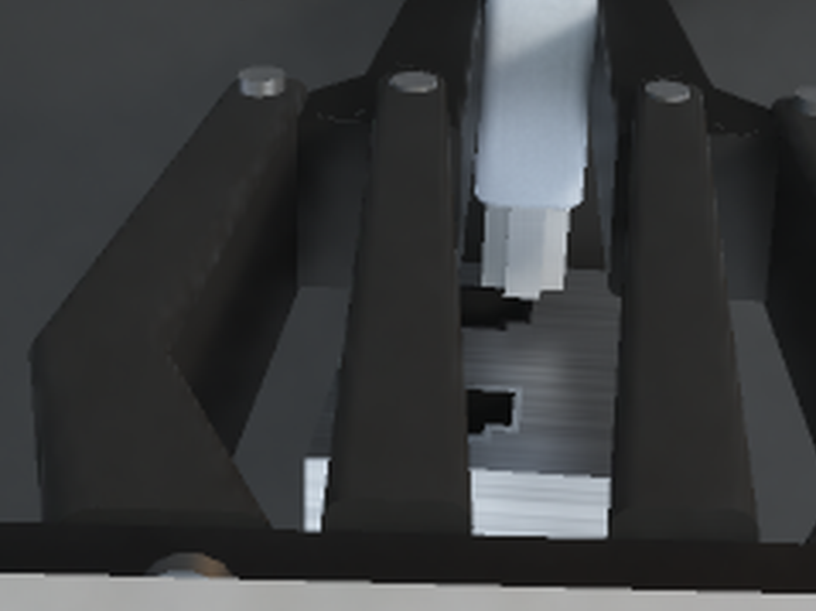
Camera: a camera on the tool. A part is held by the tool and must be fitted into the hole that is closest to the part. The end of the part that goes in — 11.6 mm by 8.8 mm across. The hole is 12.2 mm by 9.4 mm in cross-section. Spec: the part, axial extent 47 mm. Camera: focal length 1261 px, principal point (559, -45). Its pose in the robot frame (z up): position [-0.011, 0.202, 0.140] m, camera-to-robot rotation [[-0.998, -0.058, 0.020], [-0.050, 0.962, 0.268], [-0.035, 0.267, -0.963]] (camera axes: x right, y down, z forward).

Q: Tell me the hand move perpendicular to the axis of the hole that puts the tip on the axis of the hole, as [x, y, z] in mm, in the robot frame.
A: [5.5, 0.0, -0.5]
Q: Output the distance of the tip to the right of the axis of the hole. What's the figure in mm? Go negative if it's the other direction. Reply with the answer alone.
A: +5.5
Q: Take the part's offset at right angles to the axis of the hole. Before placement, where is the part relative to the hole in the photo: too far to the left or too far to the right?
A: It's too far to the right.
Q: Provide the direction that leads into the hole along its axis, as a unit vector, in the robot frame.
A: [0.00, 1.00, 0.00]
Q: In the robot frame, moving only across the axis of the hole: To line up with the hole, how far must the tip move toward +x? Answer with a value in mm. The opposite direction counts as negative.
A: +5.5
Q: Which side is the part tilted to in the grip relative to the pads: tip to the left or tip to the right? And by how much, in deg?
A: left, 1°
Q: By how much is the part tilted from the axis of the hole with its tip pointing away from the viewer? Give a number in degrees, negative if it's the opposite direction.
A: +3
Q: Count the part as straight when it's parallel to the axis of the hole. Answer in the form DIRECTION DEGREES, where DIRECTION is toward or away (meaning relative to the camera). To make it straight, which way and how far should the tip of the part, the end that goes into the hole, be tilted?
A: toward 3
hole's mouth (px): (483, 303)
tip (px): (522, 276)
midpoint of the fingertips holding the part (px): (537, 44)
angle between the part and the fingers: 86°
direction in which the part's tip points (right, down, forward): [-0.07, 0.95, 0.32]
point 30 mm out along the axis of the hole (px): (491, 113)
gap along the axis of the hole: 5.0 mm
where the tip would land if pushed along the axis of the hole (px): (521, 307)
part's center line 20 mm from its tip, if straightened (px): (528, 149)
